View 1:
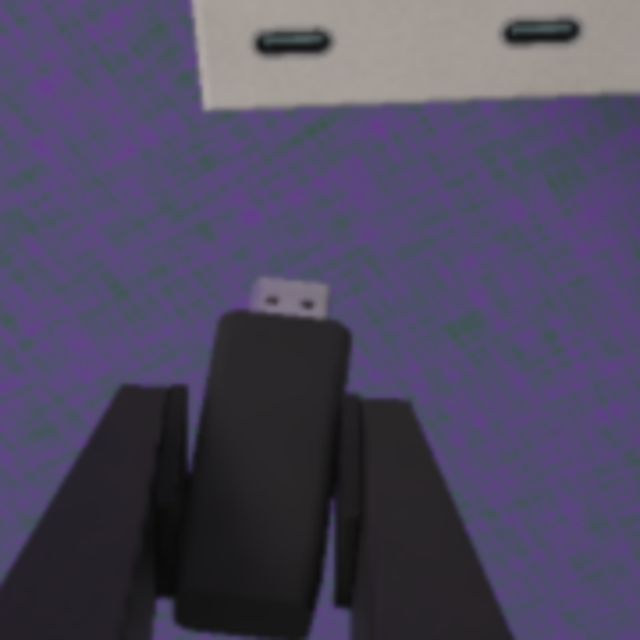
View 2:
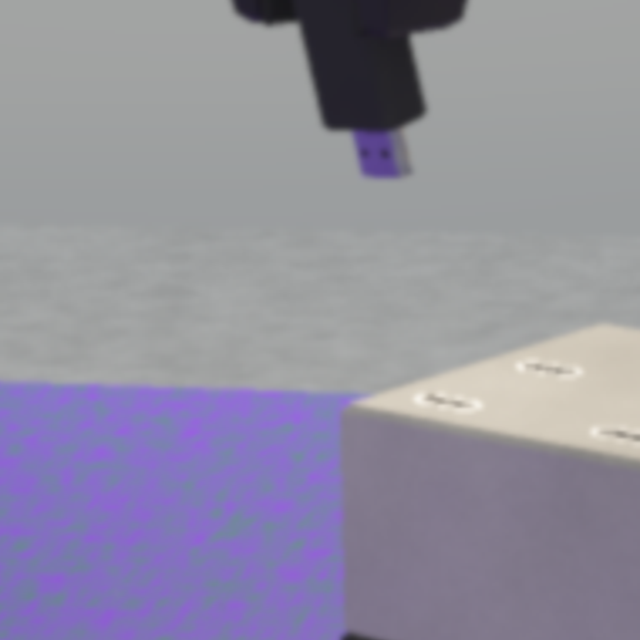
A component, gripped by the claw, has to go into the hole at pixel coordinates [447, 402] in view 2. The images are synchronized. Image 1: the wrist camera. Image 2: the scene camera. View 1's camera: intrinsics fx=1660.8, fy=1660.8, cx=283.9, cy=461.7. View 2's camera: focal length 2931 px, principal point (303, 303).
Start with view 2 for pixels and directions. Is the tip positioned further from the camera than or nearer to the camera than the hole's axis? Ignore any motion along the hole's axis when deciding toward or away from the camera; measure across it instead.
Nearer
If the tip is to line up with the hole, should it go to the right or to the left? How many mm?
Right, 7.2 mm
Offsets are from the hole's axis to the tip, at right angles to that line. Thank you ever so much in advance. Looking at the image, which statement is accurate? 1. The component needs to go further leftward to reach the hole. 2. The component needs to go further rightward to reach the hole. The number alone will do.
2
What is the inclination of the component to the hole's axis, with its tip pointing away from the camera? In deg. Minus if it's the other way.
+5.3
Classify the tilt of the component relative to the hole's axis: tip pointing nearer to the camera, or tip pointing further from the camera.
Further
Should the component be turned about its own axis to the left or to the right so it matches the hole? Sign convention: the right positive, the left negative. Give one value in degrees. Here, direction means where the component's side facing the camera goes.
+6.2
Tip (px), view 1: (292, 287)
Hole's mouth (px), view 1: (292, 42)
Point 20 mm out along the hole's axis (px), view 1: (287, 131)
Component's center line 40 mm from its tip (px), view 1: (242, 612)
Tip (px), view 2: (387, 175)
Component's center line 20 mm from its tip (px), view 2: (352, 22)
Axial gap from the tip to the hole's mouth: 31.7 mm
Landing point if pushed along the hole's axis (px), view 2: (392, 421)
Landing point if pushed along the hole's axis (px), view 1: (300, 132)
